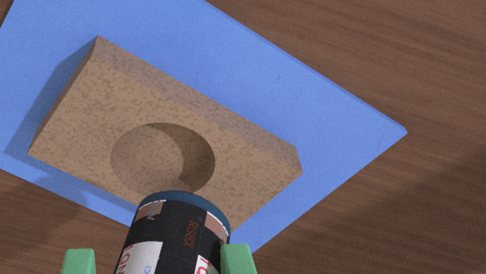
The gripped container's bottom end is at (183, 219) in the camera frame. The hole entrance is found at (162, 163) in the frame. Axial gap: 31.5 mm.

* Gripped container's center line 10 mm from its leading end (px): (176, 246)
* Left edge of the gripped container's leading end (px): (144, 210)
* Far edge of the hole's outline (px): (162, 199)
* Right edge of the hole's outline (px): (215, 165)
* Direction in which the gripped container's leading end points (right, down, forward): [0.25, -0.56, 0.79]
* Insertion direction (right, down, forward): [0.05, -0.56, 0.83]
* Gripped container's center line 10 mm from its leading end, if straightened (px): (183, 247)
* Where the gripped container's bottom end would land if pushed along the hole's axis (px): (184, 148)

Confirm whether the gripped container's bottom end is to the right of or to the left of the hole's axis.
Right

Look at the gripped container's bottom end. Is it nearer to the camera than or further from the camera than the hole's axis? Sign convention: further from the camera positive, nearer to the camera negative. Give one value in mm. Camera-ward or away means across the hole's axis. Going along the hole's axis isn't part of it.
-8

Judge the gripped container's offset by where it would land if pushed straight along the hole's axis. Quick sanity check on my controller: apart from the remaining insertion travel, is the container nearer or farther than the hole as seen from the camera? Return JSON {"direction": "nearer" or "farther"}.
{"direction": "nearer"}

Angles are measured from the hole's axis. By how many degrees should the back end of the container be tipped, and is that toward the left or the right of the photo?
11°, toward the right.

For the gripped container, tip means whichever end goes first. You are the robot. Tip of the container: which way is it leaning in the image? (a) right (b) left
a
